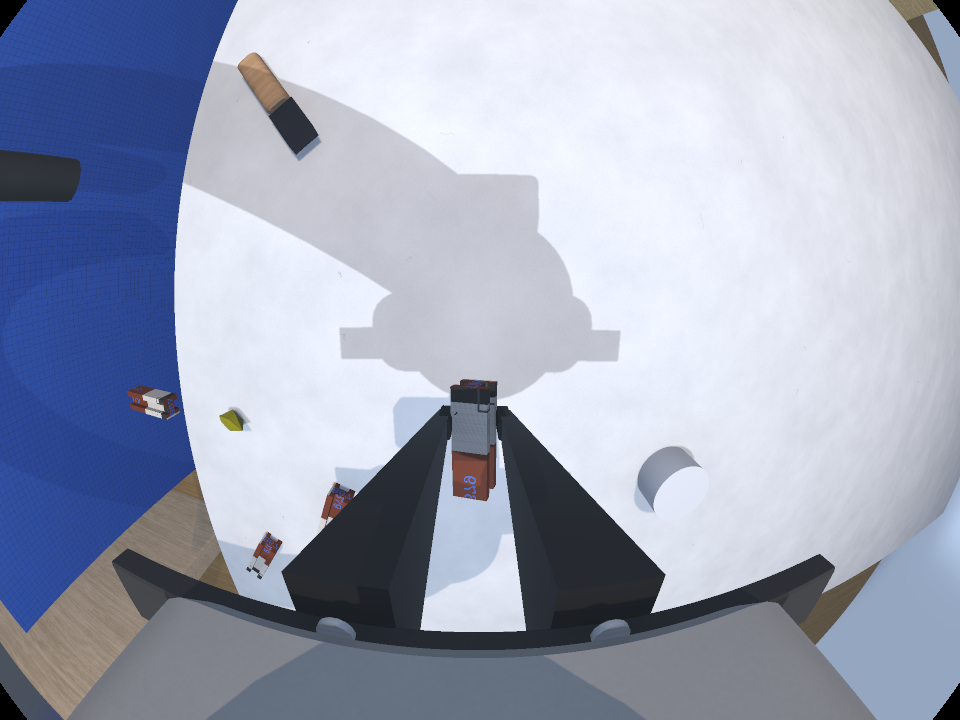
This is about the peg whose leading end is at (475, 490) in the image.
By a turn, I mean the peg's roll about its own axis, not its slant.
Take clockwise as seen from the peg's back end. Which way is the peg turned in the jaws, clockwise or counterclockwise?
Clockwise

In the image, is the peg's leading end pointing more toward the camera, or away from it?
Away

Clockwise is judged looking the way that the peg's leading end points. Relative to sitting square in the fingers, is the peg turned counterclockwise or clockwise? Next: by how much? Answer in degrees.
18° clockwise
